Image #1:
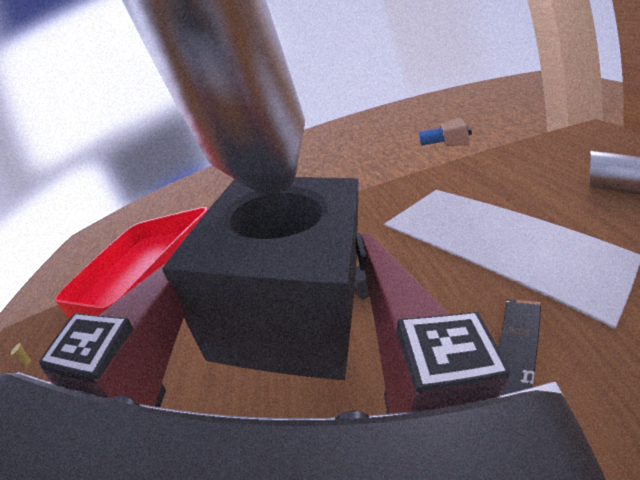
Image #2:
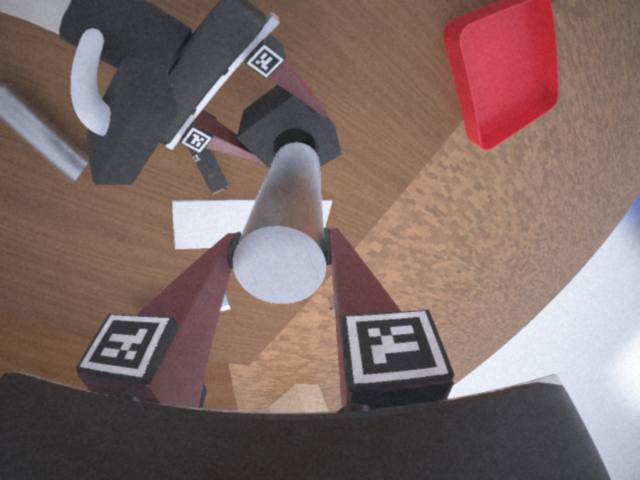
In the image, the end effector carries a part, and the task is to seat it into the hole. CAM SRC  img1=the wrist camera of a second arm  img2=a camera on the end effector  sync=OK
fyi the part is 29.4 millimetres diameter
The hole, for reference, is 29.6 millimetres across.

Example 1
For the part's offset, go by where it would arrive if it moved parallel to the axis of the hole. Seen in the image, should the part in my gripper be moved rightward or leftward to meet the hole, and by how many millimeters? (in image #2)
Leftward, 1.9 mm
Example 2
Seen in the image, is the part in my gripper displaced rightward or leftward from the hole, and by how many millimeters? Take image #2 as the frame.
Rightward, 1.9 mm
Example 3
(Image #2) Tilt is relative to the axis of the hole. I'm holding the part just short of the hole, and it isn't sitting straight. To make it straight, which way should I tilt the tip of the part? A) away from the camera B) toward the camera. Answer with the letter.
B
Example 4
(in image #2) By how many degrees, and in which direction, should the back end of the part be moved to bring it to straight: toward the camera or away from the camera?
20°, away from the camera
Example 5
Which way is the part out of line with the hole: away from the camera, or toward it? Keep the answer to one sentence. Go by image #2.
It is out of line away from the camera.
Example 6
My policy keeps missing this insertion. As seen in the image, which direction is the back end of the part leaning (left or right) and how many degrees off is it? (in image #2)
Left, 4 degrees
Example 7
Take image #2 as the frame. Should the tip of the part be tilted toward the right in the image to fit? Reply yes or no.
no
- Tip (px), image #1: (274, 179)
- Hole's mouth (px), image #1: (275, 208)
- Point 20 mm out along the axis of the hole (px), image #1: (267, 148)
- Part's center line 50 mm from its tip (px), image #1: (207, 28)
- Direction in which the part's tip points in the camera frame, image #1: [0.23, 0.60, 0.77]
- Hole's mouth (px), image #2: (294, 148)
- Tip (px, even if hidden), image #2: (297, 158)
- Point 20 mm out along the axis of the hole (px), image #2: (295, 164)
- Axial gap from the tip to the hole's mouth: 8.6 mm
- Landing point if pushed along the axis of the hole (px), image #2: (297, 151)
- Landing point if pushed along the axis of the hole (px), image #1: (277, 204)
